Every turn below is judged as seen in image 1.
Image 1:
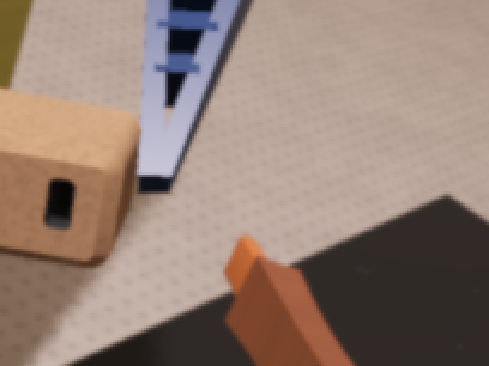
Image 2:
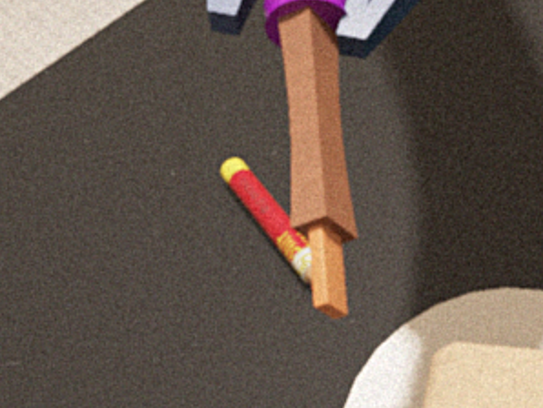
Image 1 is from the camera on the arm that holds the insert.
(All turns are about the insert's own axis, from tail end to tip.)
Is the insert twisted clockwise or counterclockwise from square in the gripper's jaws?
clockwise
